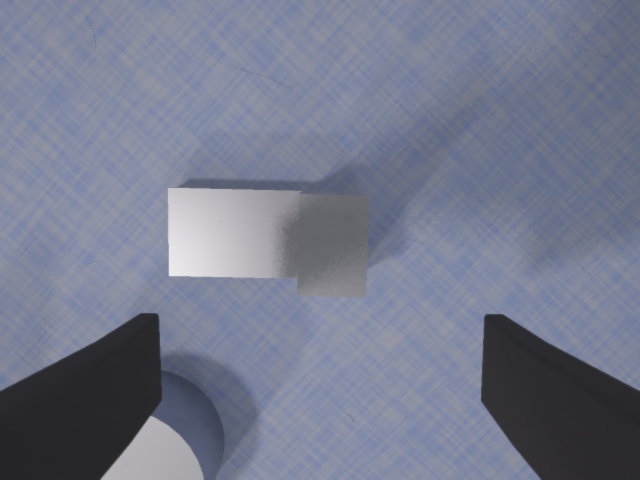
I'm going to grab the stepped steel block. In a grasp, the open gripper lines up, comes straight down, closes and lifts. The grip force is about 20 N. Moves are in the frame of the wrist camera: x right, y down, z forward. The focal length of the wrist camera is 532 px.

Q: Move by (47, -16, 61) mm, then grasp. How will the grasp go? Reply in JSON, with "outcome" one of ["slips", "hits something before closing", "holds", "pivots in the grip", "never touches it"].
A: {"outcome": "hits something before closing"}

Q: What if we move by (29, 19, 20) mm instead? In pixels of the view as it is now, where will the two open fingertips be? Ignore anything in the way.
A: (277, 407) and (558, 408)

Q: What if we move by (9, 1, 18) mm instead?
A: (209, 349) and (493, 349)

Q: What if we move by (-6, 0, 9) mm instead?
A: (149, 351) and (451, 351)

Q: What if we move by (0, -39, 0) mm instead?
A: (160, 208) and (482, 208)

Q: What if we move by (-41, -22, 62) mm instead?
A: (102, 263) and (323, 264)
